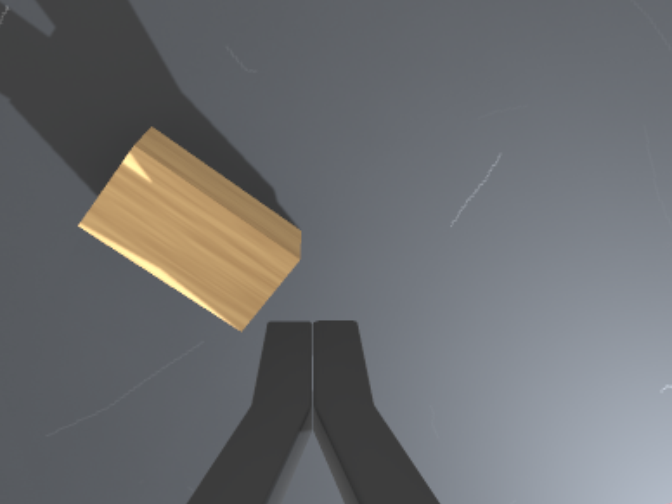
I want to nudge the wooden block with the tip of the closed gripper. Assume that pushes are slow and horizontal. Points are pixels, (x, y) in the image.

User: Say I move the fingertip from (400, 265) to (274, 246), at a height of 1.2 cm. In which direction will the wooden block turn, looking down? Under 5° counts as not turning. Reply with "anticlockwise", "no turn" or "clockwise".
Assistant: no turn
